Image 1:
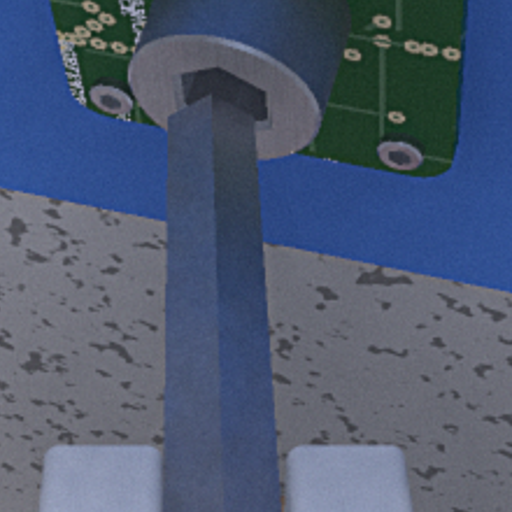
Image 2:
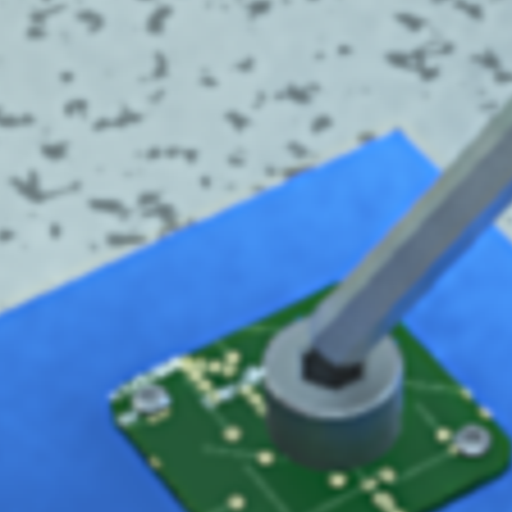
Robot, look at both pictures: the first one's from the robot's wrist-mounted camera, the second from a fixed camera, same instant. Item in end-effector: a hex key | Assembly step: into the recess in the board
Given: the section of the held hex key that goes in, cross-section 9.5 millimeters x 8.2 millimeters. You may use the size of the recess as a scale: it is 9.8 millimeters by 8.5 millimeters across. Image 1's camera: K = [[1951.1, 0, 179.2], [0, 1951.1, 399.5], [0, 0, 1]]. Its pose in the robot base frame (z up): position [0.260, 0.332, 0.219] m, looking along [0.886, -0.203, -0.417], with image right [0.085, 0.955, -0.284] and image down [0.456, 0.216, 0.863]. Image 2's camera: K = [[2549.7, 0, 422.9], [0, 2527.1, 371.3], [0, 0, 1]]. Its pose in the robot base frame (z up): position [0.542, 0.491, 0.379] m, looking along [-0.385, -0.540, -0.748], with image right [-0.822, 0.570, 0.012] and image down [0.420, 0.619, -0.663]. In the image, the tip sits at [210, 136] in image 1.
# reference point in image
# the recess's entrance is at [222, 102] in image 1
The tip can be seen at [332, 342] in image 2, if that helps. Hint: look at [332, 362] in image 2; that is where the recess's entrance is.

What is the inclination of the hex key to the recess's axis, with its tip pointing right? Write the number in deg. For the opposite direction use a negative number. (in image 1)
-9
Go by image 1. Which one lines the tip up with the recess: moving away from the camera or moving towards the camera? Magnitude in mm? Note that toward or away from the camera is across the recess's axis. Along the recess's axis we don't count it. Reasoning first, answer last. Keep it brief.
Image 1: tip at [210, 136], recess at [222, 102]
Image 2: tip at [332, 342], recess at [332, 362]
Let g be the gap along the axis, d the offset away from image 1's camera, and s the offset to the right in image 1
s ≈ 0.0 mm
In image 1 it looks 3.4 mm out along the axis: 0.84 g + 0.55 d = 3.4
In image 2 it looks 0.1 mm across the axis (right is positive): -0.95 d + 0.3 s = 0.1
Solving: g = 4.1 mm, d = -0.1 mm
Final answer: Away, 0.1 mm
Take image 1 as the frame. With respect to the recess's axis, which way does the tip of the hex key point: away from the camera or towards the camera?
Away
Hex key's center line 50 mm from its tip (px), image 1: [219, 443]
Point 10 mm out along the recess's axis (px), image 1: [193, 186]
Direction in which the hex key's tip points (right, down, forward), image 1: [0.00, -0.57, 0.82]
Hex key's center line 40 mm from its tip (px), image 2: [498, 164]
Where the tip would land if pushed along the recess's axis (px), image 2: [332, 362]
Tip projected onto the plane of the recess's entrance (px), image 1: [222, 101]
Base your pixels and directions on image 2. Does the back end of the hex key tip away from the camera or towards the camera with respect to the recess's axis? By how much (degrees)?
0°
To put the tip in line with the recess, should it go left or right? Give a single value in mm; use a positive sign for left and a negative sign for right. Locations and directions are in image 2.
0.1
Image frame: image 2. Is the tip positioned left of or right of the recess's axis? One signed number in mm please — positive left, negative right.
-0.1
